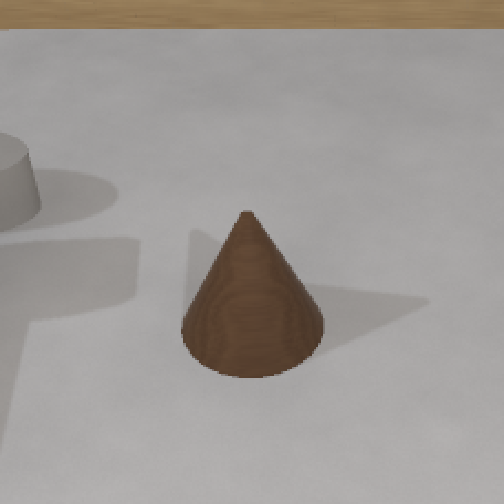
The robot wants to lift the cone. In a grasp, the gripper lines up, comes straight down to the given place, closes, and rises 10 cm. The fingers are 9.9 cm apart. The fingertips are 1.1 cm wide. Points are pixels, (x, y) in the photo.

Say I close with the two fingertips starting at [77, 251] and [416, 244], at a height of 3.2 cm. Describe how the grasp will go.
It's held firmly, and lifts cleanly.
